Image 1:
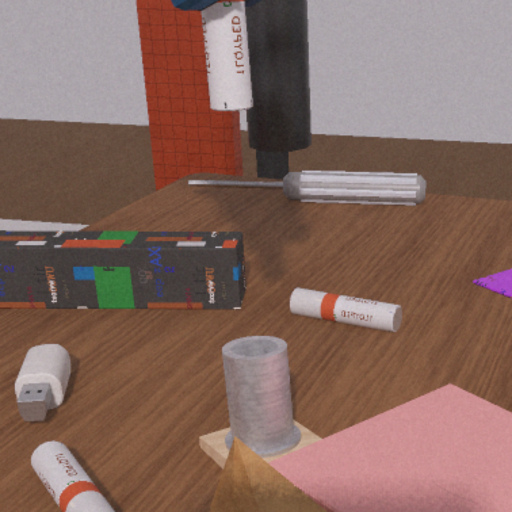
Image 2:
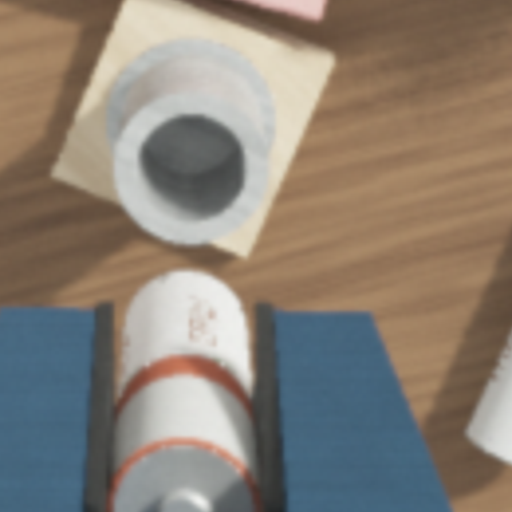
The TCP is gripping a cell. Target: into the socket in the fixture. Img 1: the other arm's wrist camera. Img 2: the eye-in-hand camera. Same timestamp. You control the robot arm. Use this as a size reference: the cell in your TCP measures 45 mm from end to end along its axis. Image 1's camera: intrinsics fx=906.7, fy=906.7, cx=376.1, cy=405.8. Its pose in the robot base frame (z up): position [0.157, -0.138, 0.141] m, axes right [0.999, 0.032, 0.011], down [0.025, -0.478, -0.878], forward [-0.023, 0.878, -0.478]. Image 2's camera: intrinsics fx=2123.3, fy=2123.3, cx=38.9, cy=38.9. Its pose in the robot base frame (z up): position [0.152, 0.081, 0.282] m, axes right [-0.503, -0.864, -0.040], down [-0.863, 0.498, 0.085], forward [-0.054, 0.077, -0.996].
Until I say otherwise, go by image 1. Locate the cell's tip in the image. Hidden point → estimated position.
(232, 108)

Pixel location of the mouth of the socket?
(254, 347)

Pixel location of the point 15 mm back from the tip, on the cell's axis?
(226, 44)

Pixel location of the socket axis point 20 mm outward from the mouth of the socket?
(247, 278)

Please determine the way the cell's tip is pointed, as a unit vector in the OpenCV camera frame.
[0.03, 0.90, 0.43]

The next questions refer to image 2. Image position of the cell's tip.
(184, 328)

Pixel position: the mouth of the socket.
(191, 168)

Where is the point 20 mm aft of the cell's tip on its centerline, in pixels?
(184, 400)

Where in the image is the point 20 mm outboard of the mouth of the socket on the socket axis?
(192, 207)

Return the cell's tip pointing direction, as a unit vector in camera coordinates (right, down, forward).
[0.07, -0.15, 0.99]

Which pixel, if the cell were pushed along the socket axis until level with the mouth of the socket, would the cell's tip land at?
(184, 173)

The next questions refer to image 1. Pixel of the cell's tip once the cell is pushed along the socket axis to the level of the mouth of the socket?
(254, 346)

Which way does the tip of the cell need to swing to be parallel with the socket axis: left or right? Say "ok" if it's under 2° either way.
ok

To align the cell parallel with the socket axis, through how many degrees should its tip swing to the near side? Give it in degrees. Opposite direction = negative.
0
